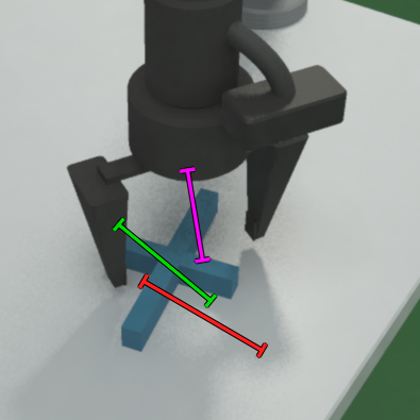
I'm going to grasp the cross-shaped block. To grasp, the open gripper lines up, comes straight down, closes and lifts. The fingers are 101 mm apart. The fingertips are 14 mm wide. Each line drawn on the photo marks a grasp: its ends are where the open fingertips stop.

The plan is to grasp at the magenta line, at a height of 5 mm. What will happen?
A finger hits the cross-shaped block on the way in.
